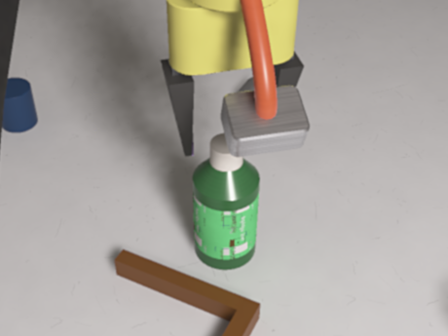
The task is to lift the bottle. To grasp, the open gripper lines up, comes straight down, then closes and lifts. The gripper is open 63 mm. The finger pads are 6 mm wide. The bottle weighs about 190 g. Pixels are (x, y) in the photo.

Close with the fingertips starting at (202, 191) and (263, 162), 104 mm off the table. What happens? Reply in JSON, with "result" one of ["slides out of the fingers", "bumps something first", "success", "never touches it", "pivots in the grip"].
{"result": "slides out of the fingers"}
